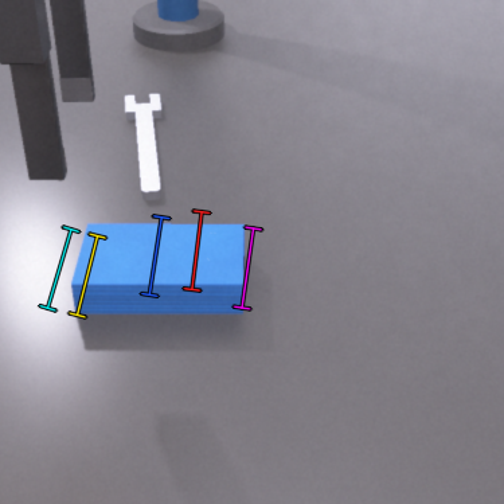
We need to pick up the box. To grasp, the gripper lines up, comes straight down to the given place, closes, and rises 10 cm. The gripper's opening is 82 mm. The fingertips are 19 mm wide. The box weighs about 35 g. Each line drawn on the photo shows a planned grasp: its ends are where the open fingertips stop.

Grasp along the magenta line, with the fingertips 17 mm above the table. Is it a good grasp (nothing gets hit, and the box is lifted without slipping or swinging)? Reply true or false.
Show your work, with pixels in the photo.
Open fingertips: (242, 307) and (253, 228)
Way in: clear.
The fingers overlap it by 6 mm from their tips.
Width at the pads: 62 mm
Once gripped, the pads press on it head-on.
Weight: about 35 g
Center of mass: (162, 267), 48 mm horizontally from the middle of where it's gripped
The pads can hold that.
Answer: true
